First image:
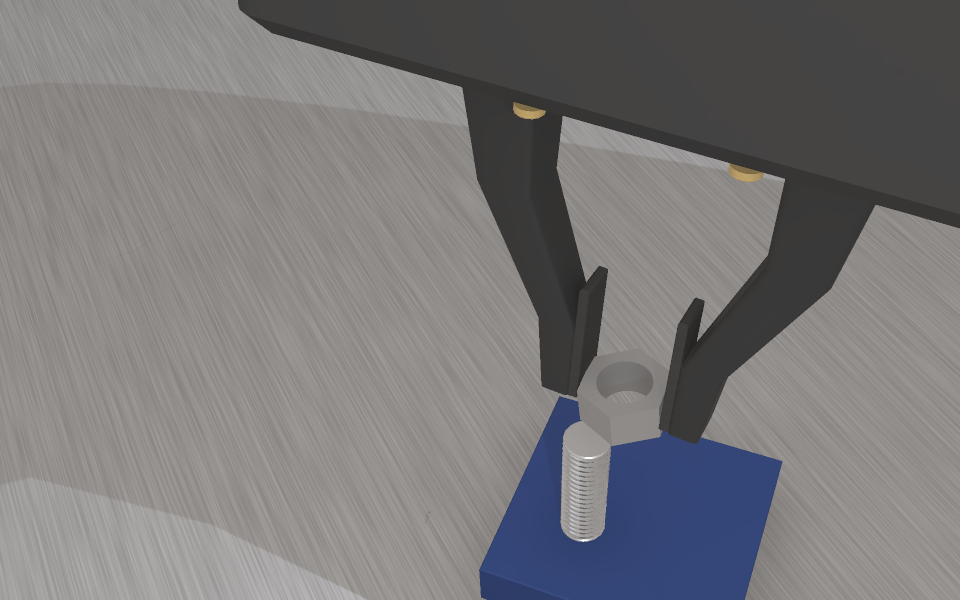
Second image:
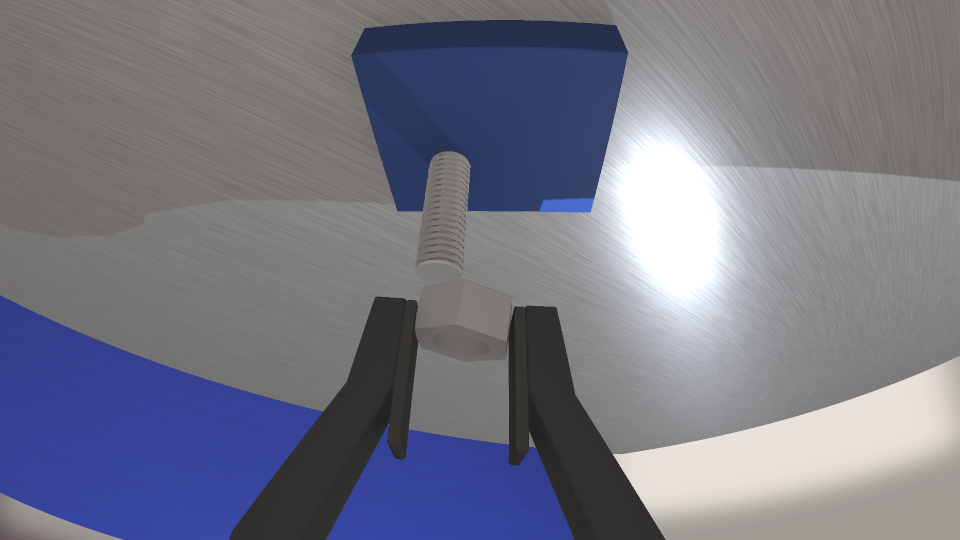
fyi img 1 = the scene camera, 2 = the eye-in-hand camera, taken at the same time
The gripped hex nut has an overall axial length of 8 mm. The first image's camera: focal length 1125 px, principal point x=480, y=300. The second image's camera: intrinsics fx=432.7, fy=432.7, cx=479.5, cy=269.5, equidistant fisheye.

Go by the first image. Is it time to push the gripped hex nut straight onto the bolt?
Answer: Not yet. Tilt the gripped hex nut's tail end 6 deg right and 2 deg closer to the camera, pivoting on its leading end. Shift the gripped hex nut 7.3 mm left and 1.5 mm closer to the camera. Then push it straight on.
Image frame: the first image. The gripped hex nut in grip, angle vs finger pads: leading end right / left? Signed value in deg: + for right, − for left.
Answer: 7
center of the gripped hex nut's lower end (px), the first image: x=626, y=411
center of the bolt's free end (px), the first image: x=587, y=438
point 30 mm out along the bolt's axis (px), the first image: x=593, y=337
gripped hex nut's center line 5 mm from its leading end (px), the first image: x=625, y=394
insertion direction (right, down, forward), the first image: [0.03, 0.70, 0.72]
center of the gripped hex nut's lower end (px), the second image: x=468, y=302
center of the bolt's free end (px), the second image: x=438, y=274
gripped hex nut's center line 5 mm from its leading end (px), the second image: x=464, y=327
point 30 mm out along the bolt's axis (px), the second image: x=425, y=423
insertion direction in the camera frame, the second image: [0.04, -0.86, 0.50]
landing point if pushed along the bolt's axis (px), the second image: x=470, y=266
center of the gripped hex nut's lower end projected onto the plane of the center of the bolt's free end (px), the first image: x=624, y=435
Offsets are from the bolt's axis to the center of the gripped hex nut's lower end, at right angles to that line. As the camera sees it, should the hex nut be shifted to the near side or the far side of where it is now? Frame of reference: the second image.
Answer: the far side
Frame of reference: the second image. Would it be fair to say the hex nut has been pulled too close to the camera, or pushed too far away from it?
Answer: pulled
